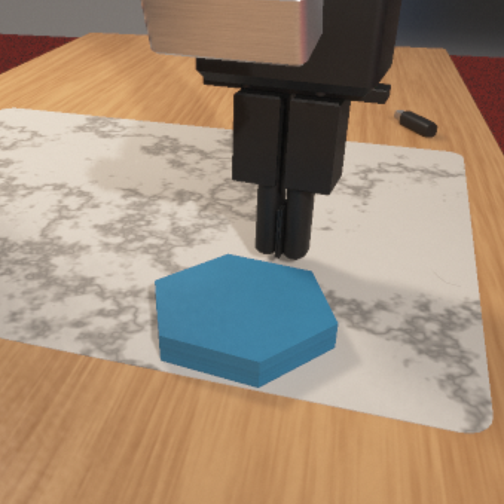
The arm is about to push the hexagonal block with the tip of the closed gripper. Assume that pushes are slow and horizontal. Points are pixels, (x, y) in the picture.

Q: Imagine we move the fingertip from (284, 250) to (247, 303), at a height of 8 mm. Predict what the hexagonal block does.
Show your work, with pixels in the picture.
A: In the picture, it goes mostly down.
The center of mass is at (241, 312).
The push's line passes through the center of mass.
Pushing down, through the center of mass, slides it with almost no turn.
Answer: It slides along with almost no turn.
